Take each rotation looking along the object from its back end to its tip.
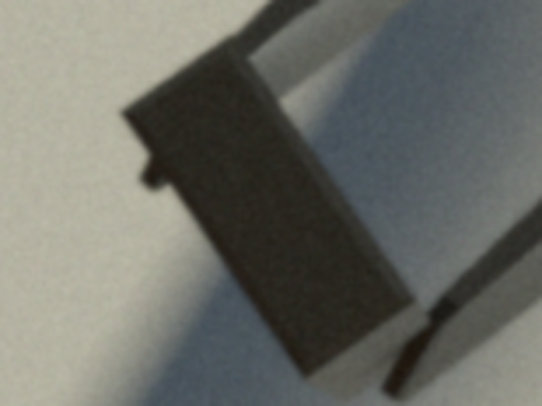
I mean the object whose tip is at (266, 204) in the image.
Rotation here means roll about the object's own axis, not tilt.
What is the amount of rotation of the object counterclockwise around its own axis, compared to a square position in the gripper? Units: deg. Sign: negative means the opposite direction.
14
